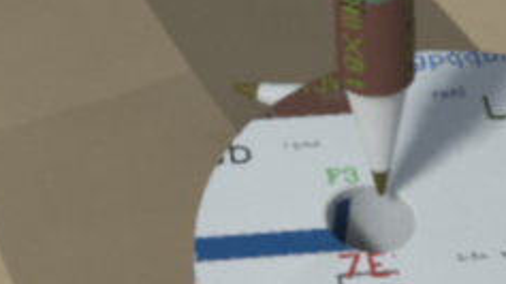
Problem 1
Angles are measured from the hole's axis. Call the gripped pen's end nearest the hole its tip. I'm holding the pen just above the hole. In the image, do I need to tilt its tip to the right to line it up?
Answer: No
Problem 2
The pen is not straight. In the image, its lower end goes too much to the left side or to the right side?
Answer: right
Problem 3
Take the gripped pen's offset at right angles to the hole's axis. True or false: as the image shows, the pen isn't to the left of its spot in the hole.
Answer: True
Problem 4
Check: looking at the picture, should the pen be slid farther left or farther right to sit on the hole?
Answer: Farther left
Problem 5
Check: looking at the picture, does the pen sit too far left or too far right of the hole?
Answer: Too far right
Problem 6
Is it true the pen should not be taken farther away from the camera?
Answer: Yes
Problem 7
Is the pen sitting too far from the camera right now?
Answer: Yes
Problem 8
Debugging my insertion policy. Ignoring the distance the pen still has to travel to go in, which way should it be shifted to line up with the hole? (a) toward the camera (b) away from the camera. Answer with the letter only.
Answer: a
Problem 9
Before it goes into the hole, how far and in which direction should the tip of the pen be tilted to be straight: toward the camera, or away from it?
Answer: 8° away from the camera
